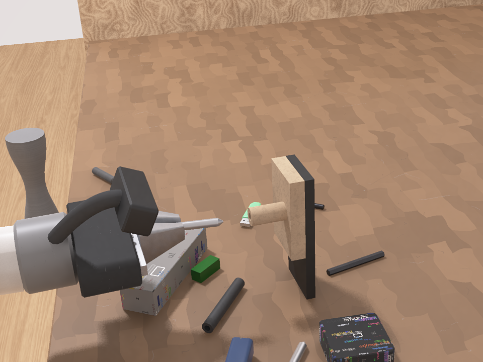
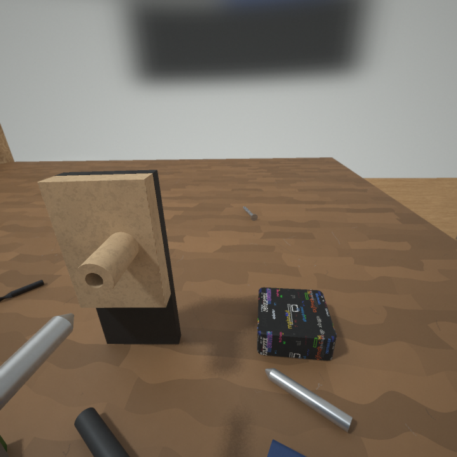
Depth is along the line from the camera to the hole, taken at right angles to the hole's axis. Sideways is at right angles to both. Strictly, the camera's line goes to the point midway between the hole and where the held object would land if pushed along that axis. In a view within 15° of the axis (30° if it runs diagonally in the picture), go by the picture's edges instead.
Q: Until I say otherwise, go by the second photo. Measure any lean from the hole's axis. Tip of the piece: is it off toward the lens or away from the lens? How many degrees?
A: Toward the lens, 7°
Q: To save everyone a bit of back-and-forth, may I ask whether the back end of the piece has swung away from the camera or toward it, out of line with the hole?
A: Away
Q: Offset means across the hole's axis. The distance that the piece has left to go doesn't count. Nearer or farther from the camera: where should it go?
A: farther
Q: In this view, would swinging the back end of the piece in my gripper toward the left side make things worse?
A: Yes
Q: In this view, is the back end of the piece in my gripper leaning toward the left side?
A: Yes
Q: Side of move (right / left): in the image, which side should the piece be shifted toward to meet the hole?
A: Left
